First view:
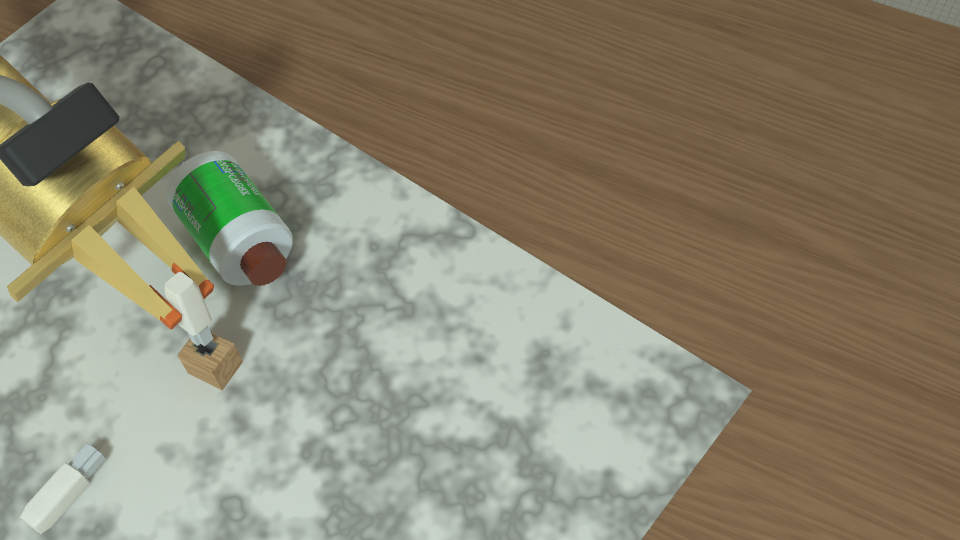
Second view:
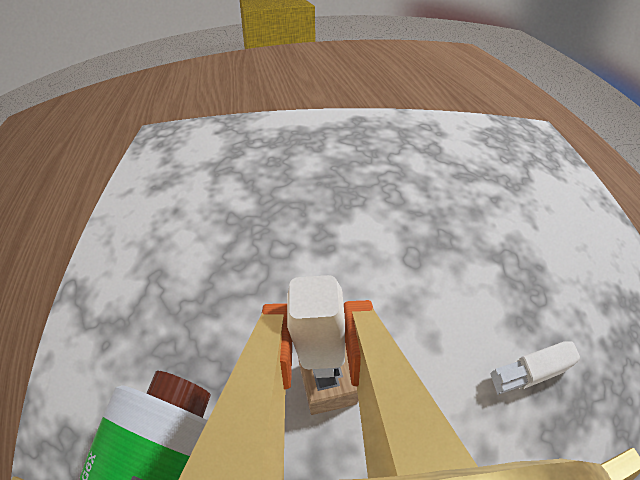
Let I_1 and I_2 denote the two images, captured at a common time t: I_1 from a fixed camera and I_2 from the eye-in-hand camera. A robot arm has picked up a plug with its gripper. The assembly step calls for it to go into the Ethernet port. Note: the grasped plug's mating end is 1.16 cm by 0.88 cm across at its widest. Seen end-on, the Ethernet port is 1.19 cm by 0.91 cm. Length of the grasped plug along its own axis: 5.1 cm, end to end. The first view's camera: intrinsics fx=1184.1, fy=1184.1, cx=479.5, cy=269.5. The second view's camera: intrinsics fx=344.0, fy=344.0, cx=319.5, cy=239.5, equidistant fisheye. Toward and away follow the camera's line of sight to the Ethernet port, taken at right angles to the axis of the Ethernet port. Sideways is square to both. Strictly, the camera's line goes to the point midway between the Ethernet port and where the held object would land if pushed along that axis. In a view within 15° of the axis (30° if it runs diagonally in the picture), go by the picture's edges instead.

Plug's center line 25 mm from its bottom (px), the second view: [320, 337]
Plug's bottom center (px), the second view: [324, 363]
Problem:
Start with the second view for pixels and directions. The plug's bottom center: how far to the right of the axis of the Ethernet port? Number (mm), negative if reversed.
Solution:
-0.2
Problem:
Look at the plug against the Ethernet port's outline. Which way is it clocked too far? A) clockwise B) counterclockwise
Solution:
A
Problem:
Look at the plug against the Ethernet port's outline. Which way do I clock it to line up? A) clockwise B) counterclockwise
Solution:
B
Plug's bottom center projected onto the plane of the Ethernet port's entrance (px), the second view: [324, 370]
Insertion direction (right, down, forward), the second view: [0.00, 0.66, 0.75]
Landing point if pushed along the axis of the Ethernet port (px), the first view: [206, 345]
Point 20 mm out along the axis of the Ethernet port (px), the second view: [325, 353]
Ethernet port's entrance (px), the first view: [205, 345]
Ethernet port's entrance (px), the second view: [324, 372]
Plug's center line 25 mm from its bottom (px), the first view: [191, 311]
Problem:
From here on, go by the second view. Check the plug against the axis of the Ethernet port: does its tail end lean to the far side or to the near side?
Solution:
Near side
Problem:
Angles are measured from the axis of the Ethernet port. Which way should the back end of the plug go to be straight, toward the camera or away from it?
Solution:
Away from the camera, by 2.1°.
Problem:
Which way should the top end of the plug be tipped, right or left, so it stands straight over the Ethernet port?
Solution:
It should be tipped right.
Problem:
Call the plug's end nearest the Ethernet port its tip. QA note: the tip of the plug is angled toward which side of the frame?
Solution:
Right
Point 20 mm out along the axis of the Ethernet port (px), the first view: [195, 327]
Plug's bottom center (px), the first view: [202, 337]
